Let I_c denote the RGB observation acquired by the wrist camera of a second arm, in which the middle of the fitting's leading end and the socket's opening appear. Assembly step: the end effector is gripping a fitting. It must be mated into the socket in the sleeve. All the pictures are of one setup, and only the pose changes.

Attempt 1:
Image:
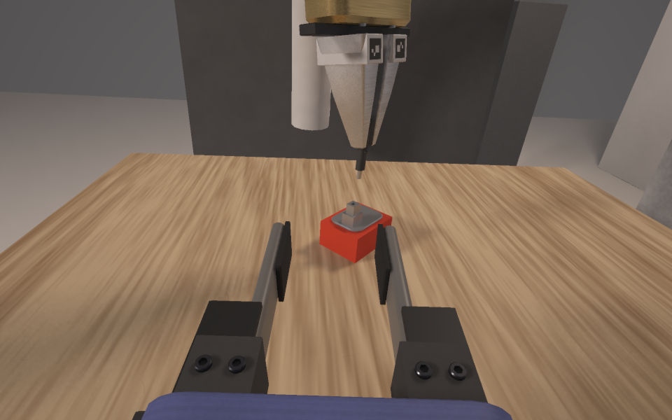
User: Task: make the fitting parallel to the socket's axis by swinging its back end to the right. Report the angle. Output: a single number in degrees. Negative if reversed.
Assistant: -1.7

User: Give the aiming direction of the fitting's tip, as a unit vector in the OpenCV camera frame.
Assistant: [-0.09, 0.90, 0.42]

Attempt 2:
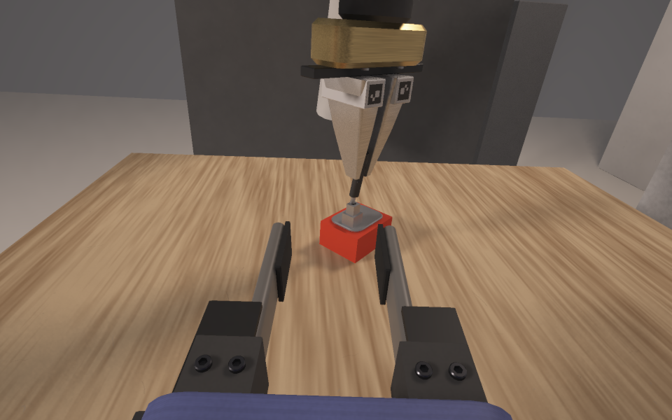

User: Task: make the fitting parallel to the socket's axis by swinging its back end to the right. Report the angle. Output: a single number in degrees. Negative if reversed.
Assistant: -6.0

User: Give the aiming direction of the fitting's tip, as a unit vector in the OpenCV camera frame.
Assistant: [-0.15, 0.80, 0.59]

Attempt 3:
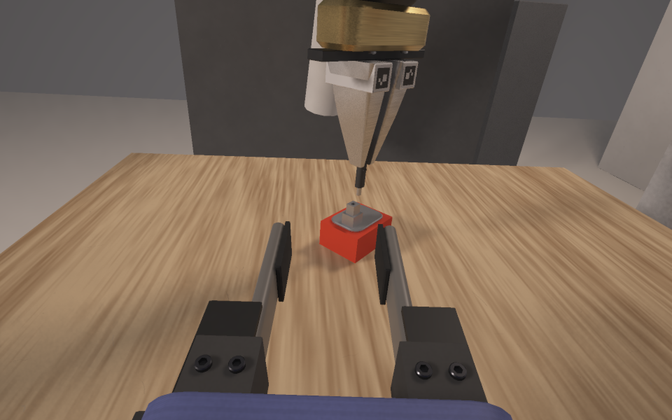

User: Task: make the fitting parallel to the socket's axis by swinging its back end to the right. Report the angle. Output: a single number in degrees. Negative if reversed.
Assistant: 0.0

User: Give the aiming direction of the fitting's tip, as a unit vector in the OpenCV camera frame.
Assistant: [-0.06, 0.88, 0.46]
